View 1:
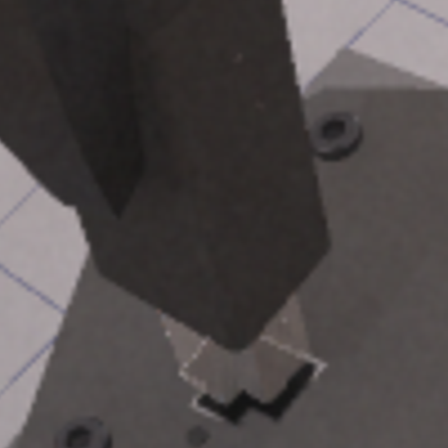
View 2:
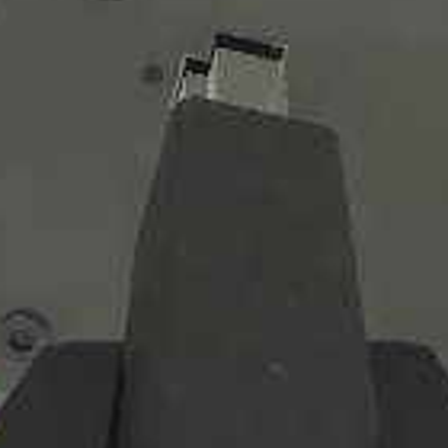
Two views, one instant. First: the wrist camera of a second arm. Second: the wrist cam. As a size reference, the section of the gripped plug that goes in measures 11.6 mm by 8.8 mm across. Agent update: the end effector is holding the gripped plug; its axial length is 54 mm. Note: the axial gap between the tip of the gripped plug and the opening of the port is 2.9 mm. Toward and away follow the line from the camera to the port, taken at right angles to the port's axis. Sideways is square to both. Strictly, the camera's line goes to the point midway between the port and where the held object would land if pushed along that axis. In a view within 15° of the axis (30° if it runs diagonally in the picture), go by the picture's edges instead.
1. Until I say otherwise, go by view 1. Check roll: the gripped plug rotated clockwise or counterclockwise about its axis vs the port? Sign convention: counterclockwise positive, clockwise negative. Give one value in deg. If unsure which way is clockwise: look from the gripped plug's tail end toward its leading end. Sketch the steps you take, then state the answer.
Across its leading end, its midline runs from [212, 386] to [269, 318]
Matched to the port, that would run from [212, 386] to [269, 318]
So it's rolled about 0°
Answer: 0

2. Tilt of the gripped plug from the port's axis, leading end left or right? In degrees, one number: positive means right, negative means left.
-6

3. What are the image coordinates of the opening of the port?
[250, 369]

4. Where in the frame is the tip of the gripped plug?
[241, 352]

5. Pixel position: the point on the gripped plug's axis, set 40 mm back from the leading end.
[162, 71]

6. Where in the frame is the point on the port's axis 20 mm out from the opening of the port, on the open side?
[183, 236]

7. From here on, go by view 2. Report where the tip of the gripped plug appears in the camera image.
[235, 104]

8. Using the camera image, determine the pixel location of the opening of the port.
[235, 94]

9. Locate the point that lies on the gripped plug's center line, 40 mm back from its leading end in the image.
[234, 399]

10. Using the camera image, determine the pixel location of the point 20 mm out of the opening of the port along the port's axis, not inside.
[235, 179]

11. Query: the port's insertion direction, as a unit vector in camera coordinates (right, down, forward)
[0.00, -0.28, 0.96]

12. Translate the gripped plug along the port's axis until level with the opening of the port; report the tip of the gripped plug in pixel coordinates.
[235, 94]

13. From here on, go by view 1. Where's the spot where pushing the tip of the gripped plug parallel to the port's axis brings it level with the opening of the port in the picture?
[250, 369]

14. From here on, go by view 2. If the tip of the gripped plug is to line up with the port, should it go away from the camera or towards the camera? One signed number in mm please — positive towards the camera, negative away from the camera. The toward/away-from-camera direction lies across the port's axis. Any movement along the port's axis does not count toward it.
0.0
